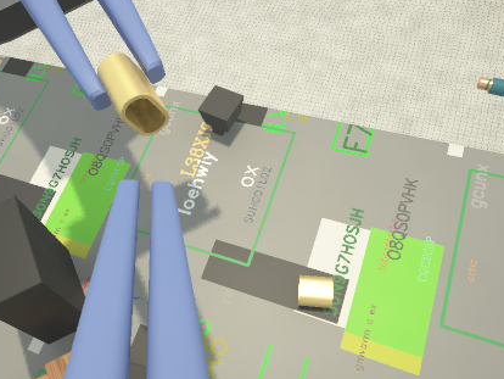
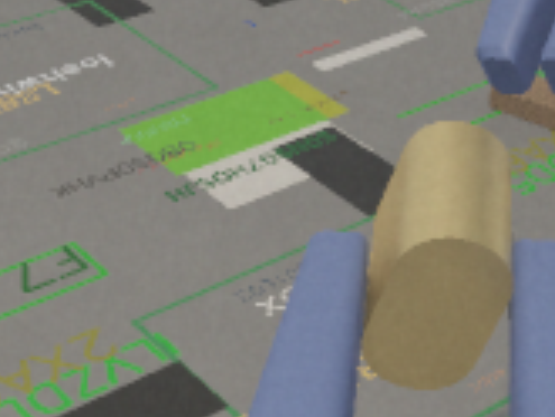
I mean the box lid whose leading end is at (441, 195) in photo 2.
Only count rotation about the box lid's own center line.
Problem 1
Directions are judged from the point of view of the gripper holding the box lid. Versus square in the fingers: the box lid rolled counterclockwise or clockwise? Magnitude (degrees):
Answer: 19 degrees clockwise
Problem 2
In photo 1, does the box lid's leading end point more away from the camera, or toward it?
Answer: toward
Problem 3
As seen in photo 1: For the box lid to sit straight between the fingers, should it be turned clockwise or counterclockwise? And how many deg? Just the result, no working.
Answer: 19 degrees clockwise
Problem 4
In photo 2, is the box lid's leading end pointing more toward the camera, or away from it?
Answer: away
